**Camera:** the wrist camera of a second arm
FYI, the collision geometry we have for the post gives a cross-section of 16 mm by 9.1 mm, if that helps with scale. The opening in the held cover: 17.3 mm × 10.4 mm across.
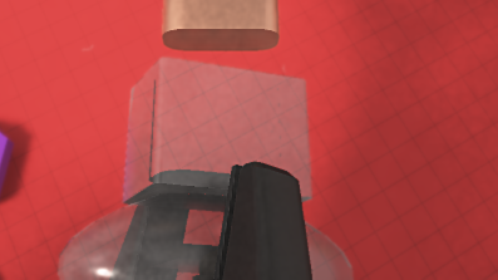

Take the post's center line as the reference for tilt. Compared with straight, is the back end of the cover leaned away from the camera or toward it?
Toward the camera

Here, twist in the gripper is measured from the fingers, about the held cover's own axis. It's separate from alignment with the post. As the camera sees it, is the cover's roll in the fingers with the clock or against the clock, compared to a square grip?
against the clock

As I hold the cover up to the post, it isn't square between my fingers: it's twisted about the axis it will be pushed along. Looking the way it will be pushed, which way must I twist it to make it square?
Clockwise

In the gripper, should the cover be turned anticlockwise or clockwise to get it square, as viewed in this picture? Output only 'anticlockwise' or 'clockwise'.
clockwise

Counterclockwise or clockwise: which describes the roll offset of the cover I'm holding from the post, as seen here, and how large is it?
Clockwise, 23°.

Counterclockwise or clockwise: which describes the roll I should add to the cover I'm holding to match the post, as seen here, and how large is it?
Counterclockwise, 23°.

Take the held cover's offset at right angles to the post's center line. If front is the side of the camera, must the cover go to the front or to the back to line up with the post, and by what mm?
To the front, 6 mm.
